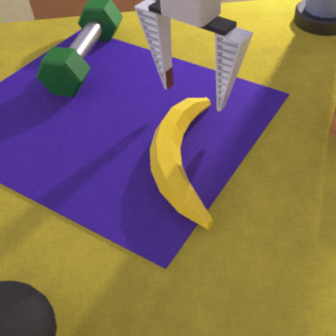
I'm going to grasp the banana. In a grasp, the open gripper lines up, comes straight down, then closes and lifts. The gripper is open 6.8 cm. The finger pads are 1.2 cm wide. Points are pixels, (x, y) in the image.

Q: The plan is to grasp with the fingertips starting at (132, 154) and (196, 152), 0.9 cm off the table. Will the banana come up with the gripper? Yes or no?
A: Yes
